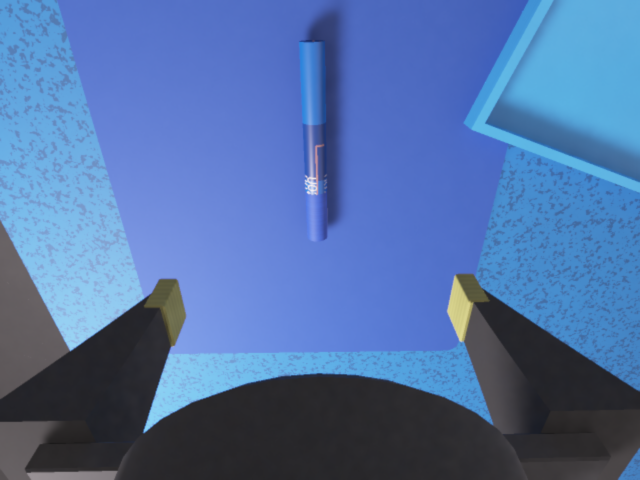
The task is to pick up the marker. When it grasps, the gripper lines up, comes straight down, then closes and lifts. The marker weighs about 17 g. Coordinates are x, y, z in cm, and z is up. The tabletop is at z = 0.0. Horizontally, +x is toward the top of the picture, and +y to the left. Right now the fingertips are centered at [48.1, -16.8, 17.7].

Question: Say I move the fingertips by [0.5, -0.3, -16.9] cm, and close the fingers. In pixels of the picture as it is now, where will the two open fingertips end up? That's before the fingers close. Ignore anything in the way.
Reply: [253, 135] and [383, 133]

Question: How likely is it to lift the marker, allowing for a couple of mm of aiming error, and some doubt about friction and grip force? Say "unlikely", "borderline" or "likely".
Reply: borderline

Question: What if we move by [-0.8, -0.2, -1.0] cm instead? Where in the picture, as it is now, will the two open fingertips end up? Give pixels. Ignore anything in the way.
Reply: [200, 297] and [444, 293]

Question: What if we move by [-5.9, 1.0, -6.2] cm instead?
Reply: [216, 309] and [380, 306]

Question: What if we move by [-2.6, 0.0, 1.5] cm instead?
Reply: [184, 388] and [450, 382]

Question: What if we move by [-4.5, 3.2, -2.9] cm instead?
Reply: [147, 334] and [345, 330]

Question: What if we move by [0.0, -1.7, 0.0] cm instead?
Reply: [235, 297] and [502, 292]

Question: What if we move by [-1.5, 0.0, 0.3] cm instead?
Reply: [188, 335] and [445, 331]

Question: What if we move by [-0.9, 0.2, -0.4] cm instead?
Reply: [184, 310] and [436, 306]
